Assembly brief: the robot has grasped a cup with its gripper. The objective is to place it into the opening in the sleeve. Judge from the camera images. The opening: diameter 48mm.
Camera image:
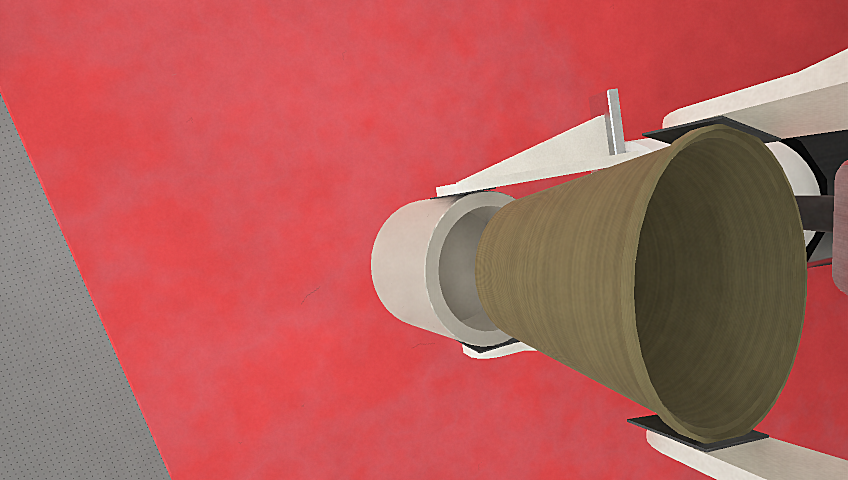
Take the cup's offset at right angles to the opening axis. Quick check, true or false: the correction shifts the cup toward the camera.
False
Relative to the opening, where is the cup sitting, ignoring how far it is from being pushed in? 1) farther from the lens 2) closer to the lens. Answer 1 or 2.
2
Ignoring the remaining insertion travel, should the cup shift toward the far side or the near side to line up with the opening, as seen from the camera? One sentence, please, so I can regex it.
It should shift toward the far side.
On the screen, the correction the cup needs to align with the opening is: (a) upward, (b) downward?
(b) downward
